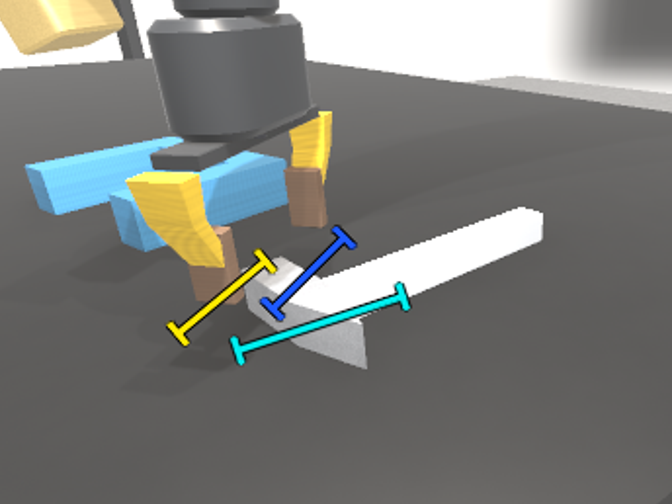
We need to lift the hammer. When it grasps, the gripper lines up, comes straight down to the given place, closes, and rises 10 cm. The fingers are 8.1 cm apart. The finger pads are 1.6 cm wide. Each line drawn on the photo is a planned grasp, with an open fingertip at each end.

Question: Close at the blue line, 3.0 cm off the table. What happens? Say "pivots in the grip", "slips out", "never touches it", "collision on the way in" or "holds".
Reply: never touches it
